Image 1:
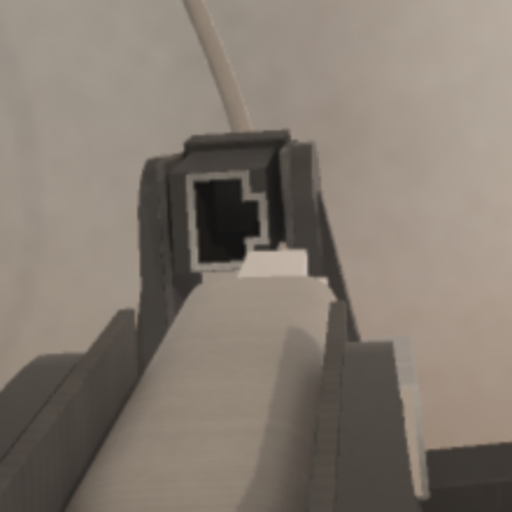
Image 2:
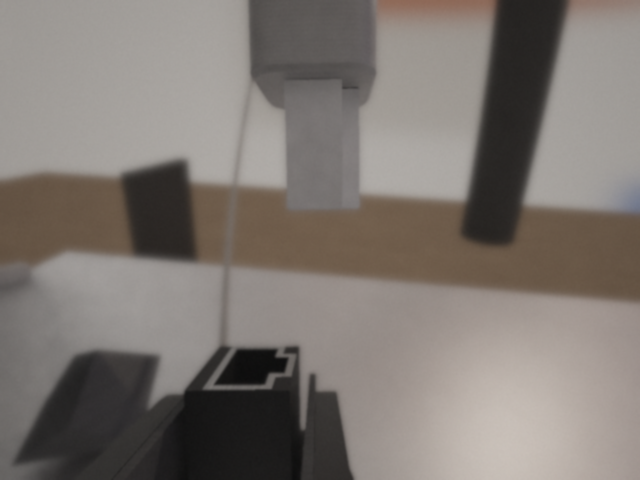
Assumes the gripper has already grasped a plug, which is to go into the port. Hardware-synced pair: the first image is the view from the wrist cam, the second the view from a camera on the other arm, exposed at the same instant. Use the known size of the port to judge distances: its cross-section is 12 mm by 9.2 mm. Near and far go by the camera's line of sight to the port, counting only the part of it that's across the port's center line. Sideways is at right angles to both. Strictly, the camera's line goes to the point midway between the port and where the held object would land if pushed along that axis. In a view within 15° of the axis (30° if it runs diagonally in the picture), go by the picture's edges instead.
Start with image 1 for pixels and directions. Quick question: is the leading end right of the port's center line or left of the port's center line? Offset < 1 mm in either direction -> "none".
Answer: Right

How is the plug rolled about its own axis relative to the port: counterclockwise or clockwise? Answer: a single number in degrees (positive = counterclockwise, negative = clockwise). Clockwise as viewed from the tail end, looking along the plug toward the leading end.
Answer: -1.3
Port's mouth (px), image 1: (220, 221)
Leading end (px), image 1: (279, 300)
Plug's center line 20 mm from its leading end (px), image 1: (256, 385)
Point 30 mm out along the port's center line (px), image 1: (170, 300)
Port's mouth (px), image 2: (249, 365)
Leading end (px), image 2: (317, 209)
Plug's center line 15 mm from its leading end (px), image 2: (316, 94)
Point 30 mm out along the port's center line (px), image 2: (242, 162)
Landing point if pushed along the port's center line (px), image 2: (319, 375)
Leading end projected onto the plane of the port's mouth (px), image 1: (296, 239)
